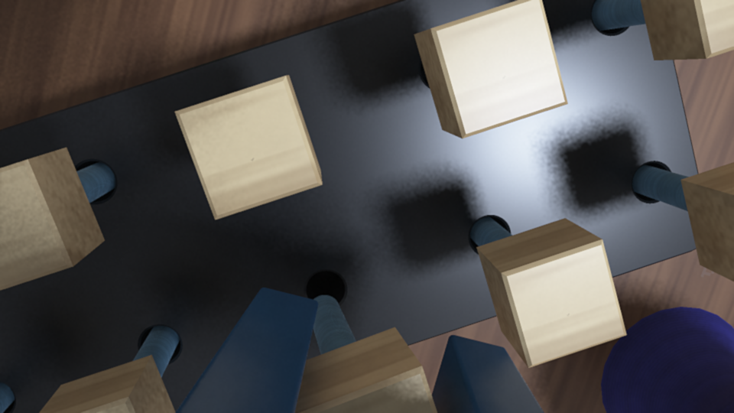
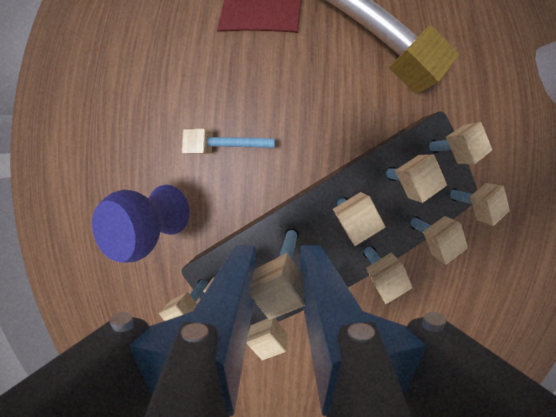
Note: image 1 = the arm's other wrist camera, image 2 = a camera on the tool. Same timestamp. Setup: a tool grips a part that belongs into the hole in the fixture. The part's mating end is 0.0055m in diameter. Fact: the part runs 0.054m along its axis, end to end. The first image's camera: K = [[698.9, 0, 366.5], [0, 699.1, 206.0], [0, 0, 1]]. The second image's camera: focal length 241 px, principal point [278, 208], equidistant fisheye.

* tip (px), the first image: [324, 310]
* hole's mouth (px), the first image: [325, 290]
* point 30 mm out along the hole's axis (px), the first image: [330, 355]
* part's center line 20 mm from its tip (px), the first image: [338, 346]
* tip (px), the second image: [291, 235]
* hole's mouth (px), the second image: [291, 235]
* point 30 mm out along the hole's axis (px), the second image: [289, 255]
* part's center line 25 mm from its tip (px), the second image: [286, 257]
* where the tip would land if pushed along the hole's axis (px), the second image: [291, 232]
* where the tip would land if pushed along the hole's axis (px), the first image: [323, 299]
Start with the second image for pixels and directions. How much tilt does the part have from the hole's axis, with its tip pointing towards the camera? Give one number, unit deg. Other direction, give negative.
5
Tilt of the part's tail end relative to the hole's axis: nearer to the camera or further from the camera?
further
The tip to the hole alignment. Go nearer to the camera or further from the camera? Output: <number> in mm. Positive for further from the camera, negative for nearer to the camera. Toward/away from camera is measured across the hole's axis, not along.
2
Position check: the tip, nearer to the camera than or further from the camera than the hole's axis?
nearer
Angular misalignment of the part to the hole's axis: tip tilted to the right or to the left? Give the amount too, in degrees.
3 degrees right
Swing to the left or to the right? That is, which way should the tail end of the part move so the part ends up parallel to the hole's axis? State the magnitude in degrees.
3 degrees right
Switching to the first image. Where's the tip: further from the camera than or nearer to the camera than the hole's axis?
further
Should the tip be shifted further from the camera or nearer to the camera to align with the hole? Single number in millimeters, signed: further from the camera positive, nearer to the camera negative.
-2
